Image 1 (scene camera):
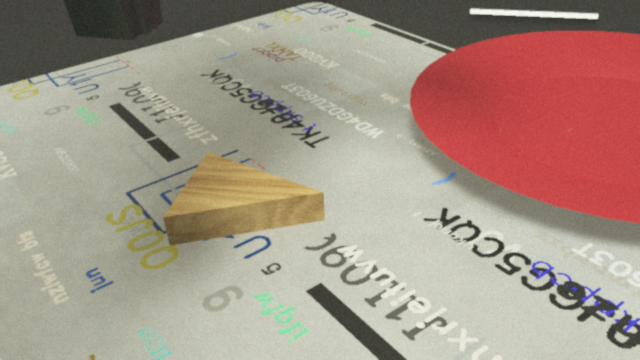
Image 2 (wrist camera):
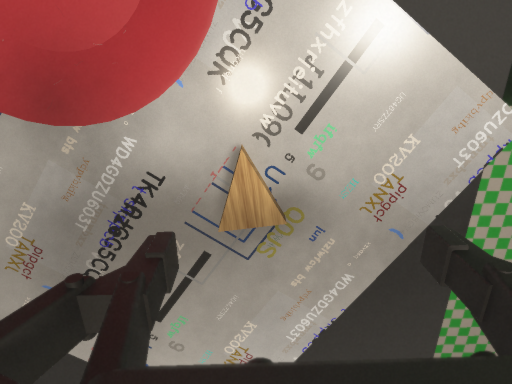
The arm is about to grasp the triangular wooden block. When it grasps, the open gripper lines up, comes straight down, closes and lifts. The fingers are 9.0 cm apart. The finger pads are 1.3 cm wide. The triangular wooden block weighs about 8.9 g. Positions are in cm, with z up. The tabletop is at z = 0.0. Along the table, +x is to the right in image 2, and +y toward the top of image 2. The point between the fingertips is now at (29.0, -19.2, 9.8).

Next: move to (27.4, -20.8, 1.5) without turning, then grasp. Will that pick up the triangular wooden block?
No.

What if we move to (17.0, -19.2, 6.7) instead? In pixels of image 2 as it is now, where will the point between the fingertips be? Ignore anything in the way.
(21, 214)

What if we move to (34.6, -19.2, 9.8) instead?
(451, 245)

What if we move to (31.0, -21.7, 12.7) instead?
(375, 367)

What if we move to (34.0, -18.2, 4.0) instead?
(380, 171)
